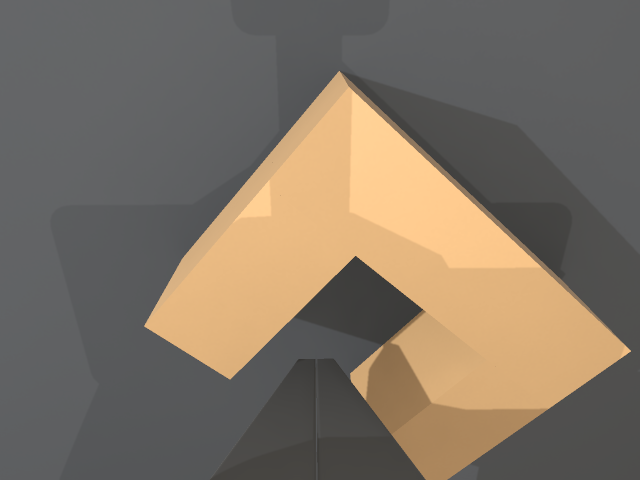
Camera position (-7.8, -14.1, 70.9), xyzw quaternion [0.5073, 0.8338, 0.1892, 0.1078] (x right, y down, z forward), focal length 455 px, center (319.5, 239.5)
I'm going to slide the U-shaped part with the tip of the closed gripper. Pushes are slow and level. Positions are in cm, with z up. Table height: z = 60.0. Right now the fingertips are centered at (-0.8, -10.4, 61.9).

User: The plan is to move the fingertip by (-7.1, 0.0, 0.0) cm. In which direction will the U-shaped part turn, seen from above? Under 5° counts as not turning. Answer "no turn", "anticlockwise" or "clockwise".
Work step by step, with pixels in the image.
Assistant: The push goes from (316, 370) to (480, 116).
In the image, it goes mostly up.
The center of mass is at (397, 286). Projected to the push's height, it's at (399, 294).
The push's line passes left of the center of mass.
Pushing up, left of the center of mass, turns it clockwise.
Answer: clockwise
